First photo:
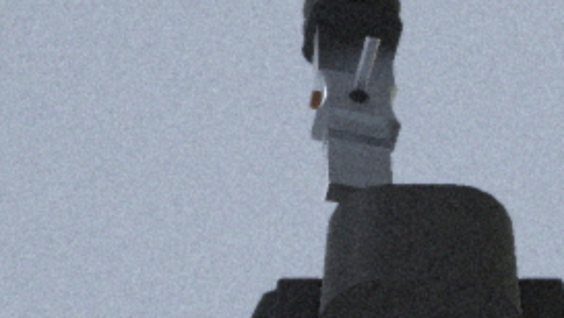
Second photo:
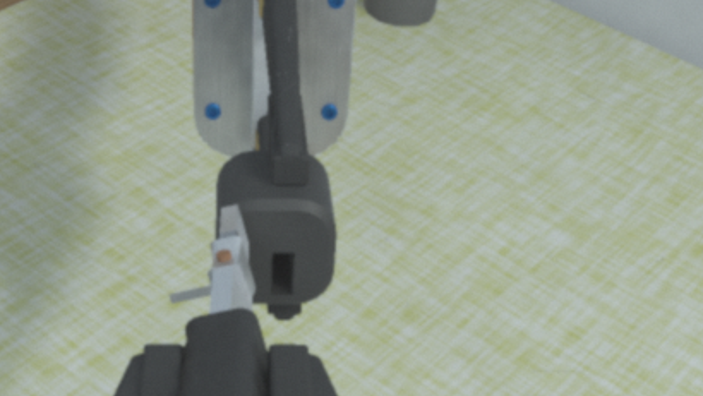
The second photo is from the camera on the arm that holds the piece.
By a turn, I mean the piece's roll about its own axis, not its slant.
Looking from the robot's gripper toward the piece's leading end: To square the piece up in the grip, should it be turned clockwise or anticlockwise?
clockwise
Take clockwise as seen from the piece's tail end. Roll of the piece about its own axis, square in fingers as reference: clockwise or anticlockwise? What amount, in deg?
15° anticlockwise
